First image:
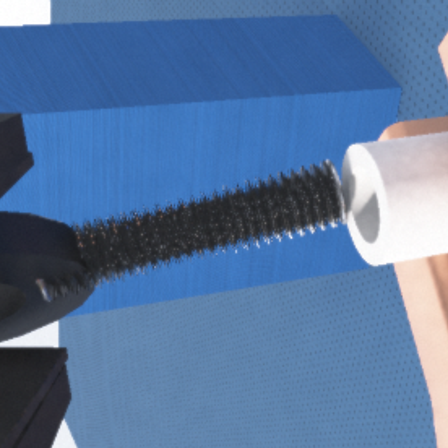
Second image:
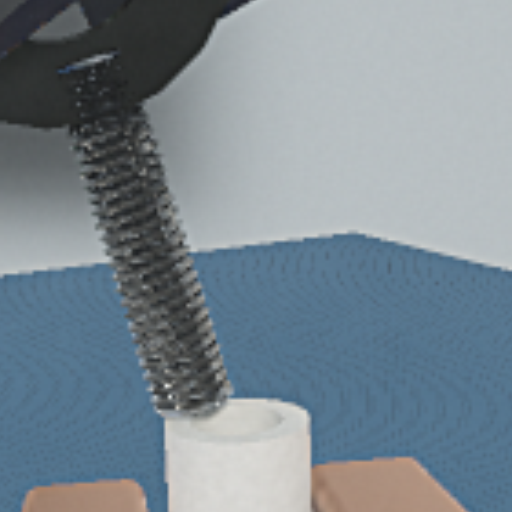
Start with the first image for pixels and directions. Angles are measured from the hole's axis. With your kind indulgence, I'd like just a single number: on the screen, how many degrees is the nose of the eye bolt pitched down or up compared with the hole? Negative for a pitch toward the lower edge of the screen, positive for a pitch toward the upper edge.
+5°
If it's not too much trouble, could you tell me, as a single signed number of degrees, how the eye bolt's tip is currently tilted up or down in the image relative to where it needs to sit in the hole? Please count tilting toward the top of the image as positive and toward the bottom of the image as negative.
+5°
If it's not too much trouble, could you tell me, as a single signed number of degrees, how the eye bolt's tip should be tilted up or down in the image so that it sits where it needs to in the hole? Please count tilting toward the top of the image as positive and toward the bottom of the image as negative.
-5°
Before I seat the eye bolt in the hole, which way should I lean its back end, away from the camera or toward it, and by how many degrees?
Toward the camera, by 13 degrees.
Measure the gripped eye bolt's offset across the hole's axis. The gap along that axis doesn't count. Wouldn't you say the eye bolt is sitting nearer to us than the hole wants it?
No
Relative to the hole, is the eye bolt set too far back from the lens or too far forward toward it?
Too far back from the lens, 3 mm.
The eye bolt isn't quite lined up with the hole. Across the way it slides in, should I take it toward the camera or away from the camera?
toward
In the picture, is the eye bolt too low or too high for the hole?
It's too high in the picture.
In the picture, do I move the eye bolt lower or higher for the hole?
Move it lower in the picture.
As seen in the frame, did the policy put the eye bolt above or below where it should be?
Above
